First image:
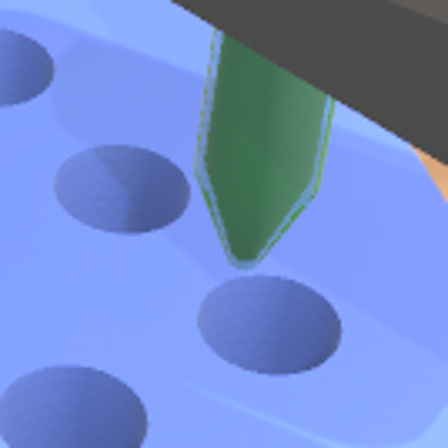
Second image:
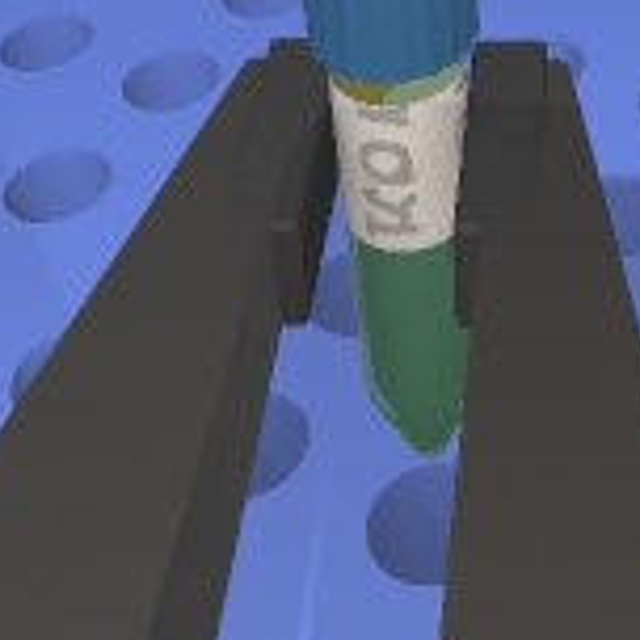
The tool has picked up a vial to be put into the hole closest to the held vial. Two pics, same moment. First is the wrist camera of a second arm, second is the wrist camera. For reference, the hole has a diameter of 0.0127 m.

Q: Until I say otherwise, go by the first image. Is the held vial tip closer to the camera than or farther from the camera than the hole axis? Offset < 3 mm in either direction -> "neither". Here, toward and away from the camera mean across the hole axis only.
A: neither

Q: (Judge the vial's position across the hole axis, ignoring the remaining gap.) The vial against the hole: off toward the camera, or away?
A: away
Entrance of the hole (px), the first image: x=269, y=324
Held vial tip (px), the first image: x=243, y=259
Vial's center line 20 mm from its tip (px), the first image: x=273, y=74
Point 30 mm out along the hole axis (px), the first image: x=312, y=48
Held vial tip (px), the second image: x=430, y=446
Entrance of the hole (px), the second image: x=434, y=522
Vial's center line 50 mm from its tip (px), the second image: x=391, y=3
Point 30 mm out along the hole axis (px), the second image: x=407, y=278
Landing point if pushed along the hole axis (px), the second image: x=435, y=491
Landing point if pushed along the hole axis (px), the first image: x=235, y=311

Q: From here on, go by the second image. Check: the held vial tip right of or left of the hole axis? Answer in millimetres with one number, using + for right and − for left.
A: +0.4

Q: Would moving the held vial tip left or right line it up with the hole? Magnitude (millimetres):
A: Left, 0.4 mm
